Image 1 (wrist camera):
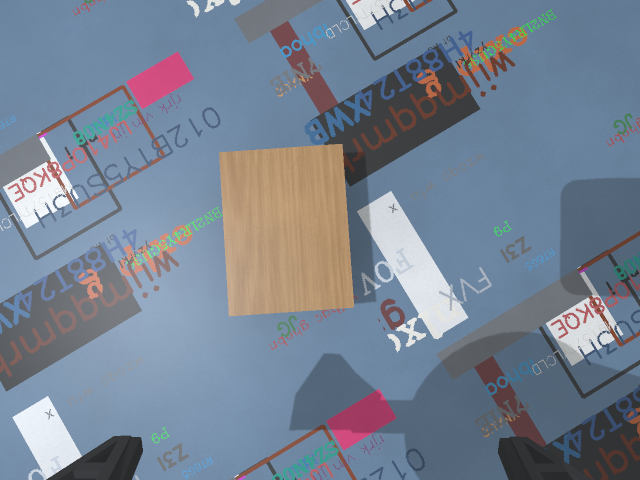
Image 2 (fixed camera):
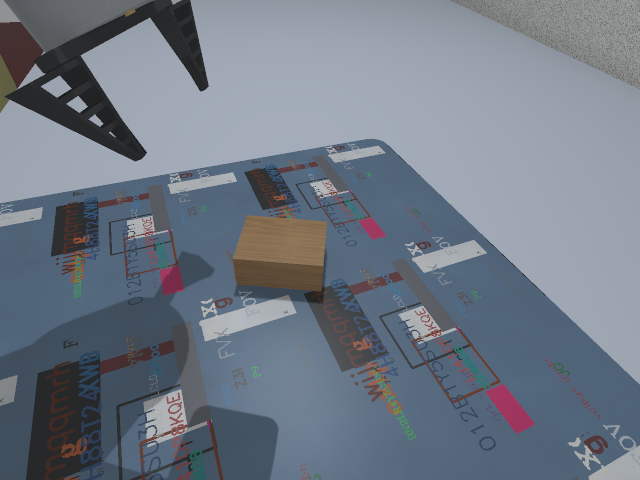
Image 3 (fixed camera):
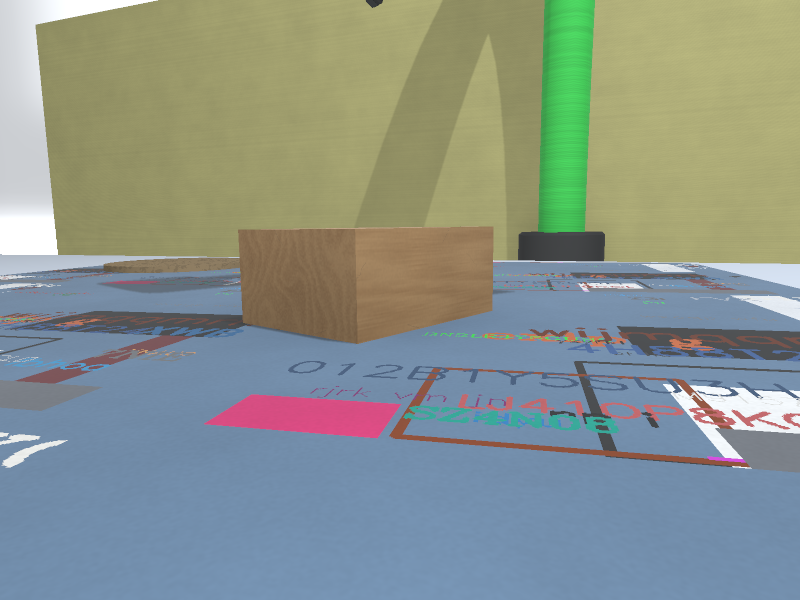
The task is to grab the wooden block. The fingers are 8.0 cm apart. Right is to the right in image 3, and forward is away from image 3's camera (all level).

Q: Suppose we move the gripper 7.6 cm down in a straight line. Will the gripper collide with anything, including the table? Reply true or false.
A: false
